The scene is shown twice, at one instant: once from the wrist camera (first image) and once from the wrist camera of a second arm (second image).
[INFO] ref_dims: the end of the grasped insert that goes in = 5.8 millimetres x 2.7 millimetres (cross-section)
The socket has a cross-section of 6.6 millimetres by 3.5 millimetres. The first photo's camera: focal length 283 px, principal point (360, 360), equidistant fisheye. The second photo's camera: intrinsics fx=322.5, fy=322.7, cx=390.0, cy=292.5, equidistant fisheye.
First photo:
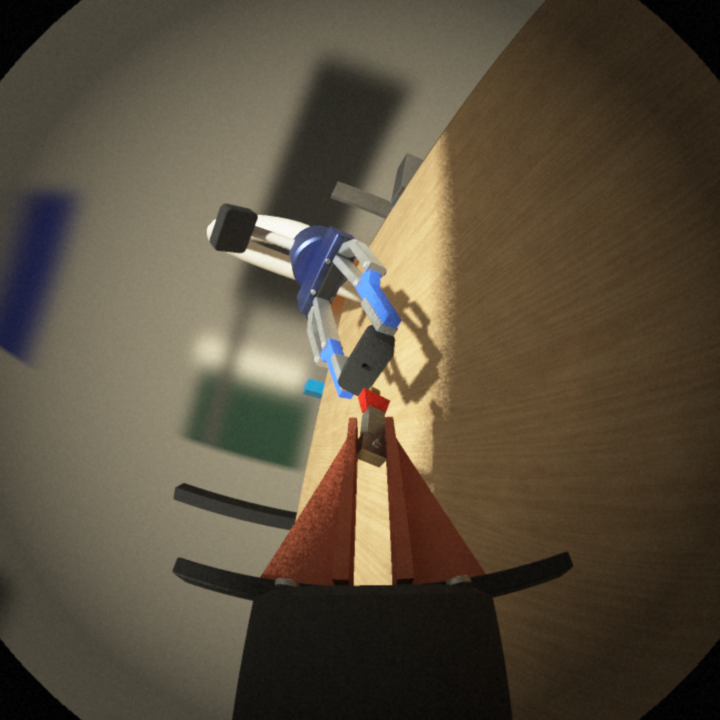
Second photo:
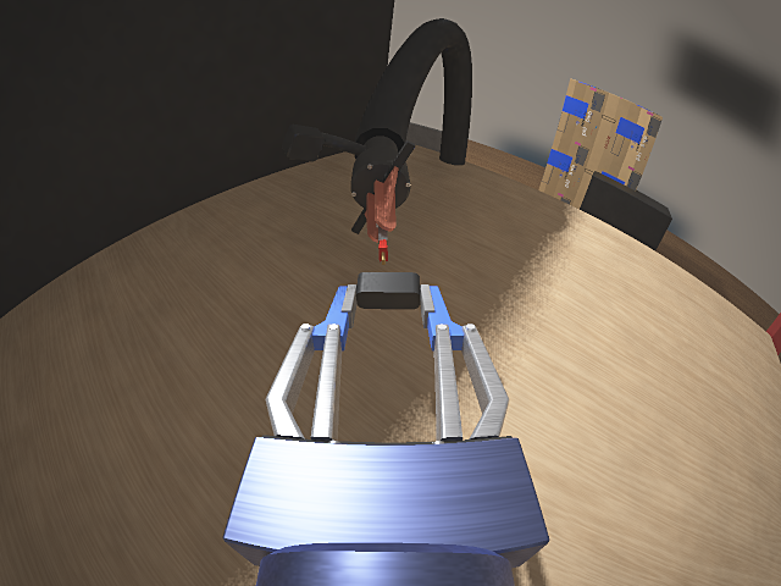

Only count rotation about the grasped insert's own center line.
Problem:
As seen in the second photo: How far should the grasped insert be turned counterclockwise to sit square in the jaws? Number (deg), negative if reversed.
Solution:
-31
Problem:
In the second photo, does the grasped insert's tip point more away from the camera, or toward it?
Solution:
Toward
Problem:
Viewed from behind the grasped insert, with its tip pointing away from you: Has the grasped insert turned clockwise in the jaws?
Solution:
Yes
